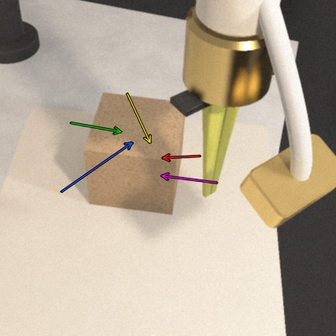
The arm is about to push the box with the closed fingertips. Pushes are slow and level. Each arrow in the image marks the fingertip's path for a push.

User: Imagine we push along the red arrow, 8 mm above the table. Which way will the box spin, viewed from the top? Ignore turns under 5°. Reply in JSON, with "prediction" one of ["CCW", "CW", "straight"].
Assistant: {"prediction": "CCW"}
